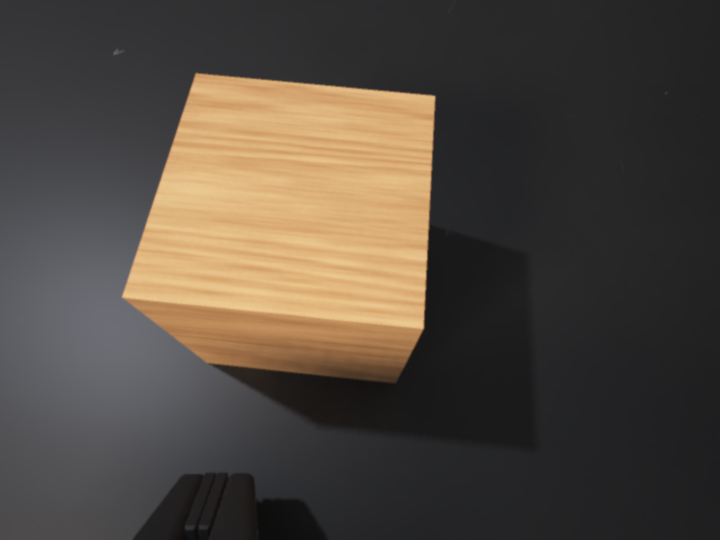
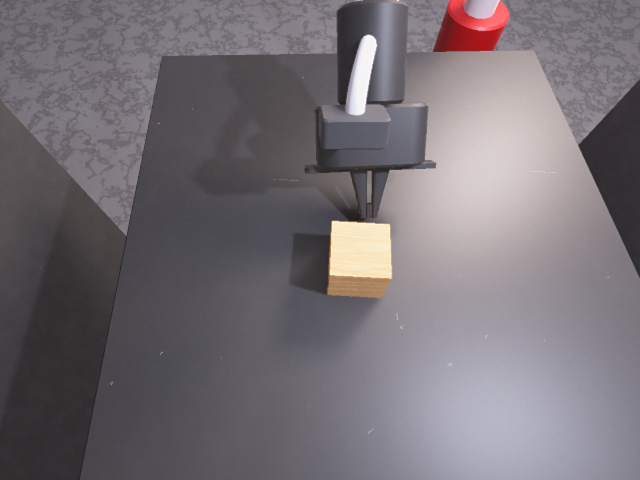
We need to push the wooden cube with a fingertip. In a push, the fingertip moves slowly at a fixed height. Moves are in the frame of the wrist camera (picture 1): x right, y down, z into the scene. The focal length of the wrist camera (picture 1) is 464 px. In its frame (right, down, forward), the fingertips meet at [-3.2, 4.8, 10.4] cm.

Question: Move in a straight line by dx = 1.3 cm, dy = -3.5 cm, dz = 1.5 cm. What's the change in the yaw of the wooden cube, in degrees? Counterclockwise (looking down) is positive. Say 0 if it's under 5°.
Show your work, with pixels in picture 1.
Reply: The push goes from [218, 483] to [287, 322].
In picture 1, it goes mostly up.
The center of mass is at [307, 245]. Projected to the push's height, it's at [310, 264].
The push's line passes through the center of mass.
Pushing up, through the center of mass, slides it with almost no turn.
Answer: 0
